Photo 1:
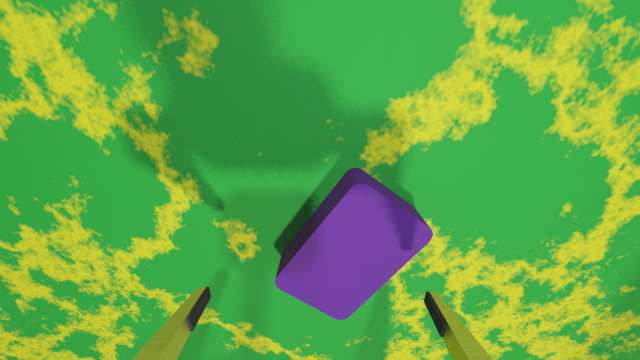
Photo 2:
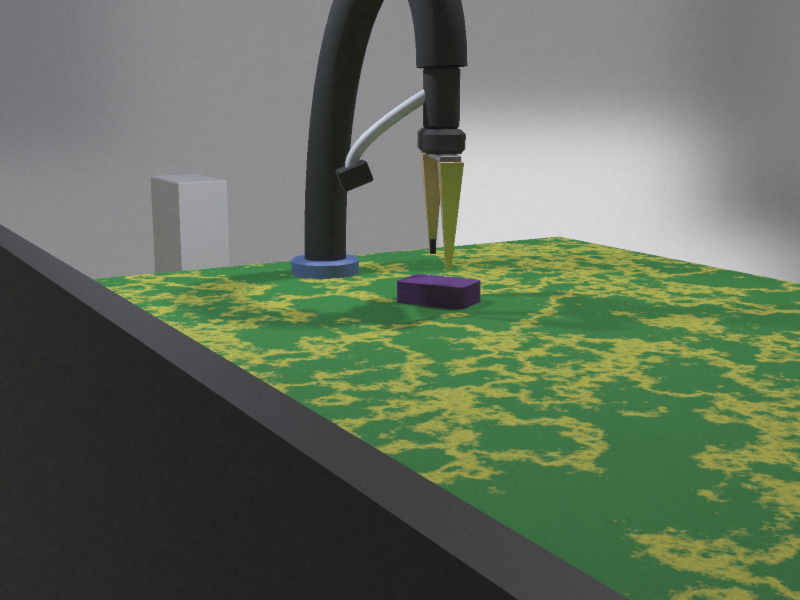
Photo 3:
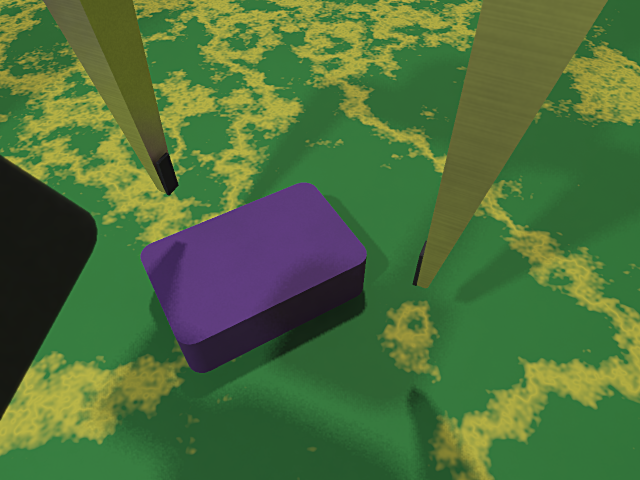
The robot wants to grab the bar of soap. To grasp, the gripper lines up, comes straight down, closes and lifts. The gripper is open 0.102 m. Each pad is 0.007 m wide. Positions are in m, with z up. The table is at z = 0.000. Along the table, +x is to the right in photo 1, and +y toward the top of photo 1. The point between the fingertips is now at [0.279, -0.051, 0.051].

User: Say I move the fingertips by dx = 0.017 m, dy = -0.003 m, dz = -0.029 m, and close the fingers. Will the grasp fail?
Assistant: No.

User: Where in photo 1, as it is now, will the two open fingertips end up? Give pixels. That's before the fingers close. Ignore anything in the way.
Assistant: [261, 256] and [433, 259]

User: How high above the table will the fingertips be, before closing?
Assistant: 0.022 m

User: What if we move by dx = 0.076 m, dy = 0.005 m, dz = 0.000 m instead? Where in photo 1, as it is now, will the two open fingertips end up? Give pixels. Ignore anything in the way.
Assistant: [370, 285] and [591, 289]

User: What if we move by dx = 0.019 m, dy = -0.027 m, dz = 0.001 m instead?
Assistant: [254, 333] and [453, 338]

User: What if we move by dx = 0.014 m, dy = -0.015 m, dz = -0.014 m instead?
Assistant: [251, 290] and [435, 294]

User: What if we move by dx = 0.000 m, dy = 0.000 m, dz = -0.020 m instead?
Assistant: [226, 263] and [410, 266]
